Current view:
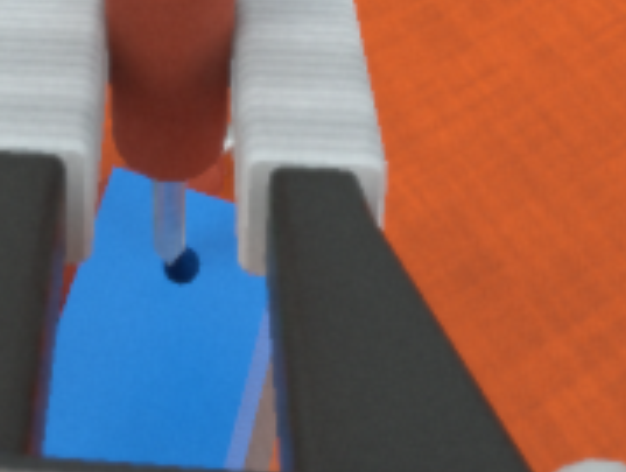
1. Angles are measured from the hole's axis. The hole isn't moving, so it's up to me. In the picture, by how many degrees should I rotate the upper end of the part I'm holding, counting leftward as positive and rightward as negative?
2.4°

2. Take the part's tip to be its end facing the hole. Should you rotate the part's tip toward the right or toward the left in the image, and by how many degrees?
Toward the right, 2.4°

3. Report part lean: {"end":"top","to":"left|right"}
{"end":"top","to":"right"}

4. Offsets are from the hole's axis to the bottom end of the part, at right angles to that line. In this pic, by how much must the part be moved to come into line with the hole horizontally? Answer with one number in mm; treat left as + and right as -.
-1.2 mm

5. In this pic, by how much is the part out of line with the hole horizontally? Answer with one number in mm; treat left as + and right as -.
+1.2 mm

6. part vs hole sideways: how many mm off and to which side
1.2 mm, left
